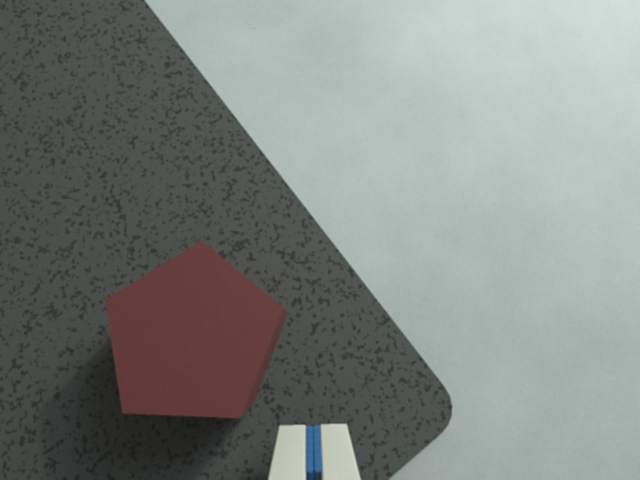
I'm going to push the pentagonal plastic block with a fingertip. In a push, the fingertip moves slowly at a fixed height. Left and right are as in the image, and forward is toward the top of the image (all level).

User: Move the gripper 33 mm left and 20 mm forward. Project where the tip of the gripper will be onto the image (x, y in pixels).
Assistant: [212, 381]

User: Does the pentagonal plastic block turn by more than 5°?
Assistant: Yes.

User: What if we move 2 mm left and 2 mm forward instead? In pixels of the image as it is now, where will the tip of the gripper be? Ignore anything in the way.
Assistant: [306, 439]
